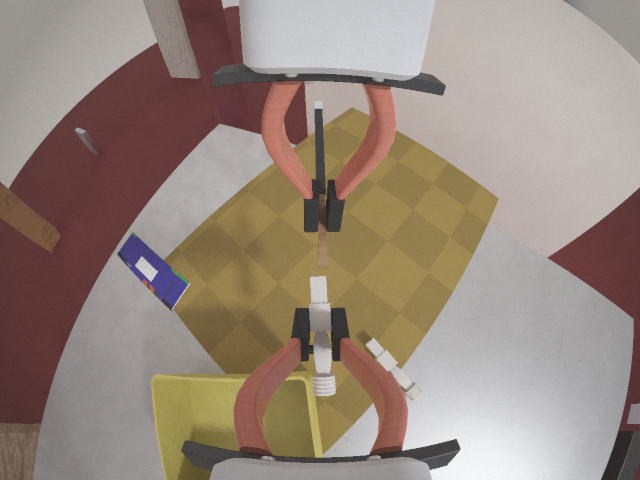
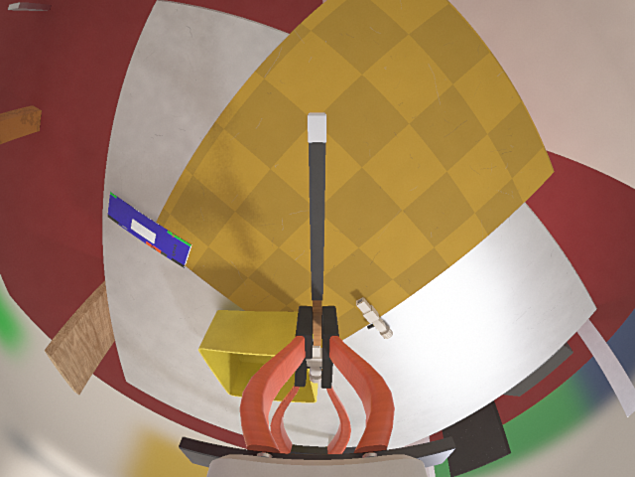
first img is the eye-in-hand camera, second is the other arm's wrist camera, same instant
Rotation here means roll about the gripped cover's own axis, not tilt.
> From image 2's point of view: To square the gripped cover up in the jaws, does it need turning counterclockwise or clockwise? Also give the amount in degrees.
0 degrees
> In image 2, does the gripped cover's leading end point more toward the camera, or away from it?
toward
